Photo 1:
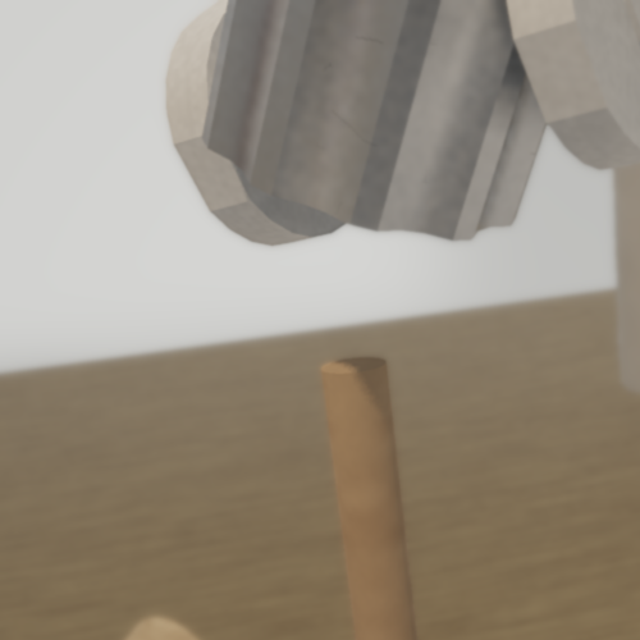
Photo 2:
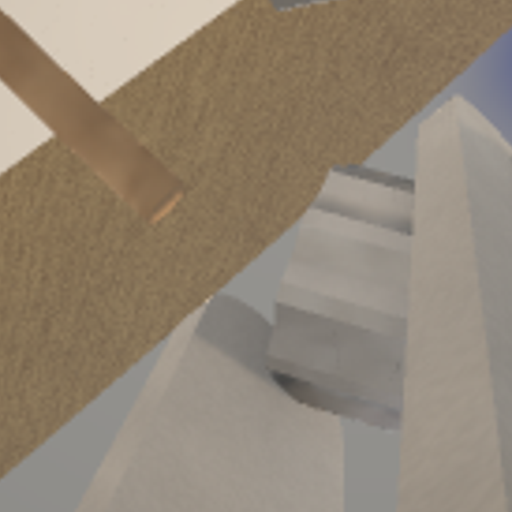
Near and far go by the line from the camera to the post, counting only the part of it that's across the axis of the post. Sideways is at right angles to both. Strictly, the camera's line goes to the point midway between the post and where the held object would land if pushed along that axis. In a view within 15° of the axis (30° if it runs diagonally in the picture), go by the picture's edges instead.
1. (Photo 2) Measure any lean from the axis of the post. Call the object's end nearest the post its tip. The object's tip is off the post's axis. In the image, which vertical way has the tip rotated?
Down
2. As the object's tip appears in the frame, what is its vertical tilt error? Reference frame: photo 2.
Tip tilted down
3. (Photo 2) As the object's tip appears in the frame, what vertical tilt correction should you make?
Tip tilted up
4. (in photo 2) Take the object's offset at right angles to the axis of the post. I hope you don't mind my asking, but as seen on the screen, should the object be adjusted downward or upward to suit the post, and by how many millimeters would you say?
Downward, 4.6 mm
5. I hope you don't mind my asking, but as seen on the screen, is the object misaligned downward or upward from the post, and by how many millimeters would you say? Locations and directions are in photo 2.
Upward, 4.6 mm
